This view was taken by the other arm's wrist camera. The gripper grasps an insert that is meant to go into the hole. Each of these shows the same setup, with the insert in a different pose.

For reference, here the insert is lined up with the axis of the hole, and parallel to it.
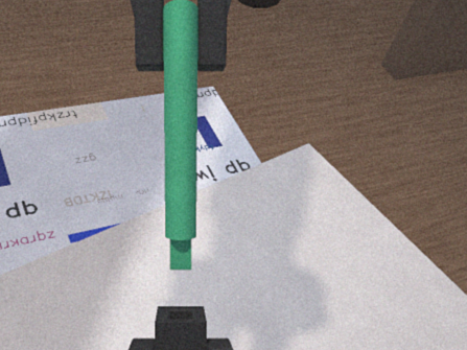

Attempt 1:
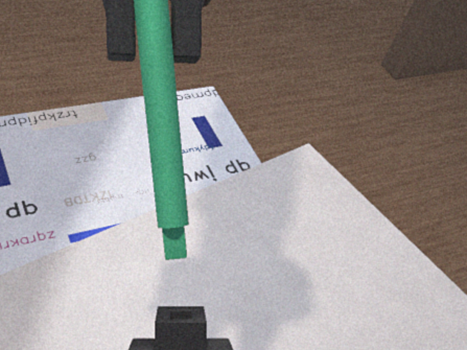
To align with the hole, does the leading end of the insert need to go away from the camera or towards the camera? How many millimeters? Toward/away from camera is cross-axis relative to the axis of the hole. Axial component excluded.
0.7 mm away
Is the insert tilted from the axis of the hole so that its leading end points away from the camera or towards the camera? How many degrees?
2.2° towards
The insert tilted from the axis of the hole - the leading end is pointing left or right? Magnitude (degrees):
5.6° right
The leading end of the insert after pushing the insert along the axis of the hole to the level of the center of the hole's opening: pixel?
(176,314)

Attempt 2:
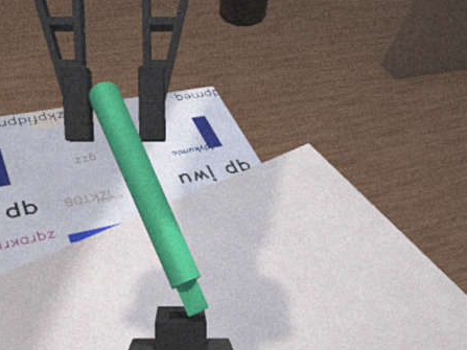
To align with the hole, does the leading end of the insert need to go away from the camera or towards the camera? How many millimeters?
8.0 mm away
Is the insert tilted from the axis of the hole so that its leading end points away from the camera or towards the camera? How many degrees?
14.4° towards
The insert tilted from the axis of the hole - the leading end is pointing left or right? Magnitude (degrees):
23.9° right
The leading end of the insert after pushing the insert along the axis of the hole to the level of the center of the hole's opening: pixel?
(199,320)

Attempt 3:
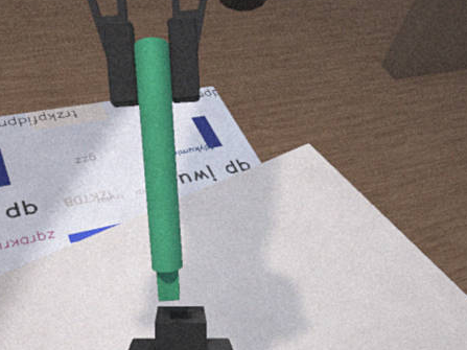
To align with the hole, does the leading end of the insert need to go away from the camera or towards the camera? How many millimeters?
1.5 mm away
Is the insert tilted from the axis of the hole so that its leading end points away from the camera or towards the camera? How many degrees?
0.1° towards
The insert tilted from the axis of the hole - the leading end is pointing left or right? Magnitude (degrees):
3.7° right
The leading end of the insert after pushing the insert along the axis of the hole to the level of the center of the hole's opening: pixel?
(169,315)
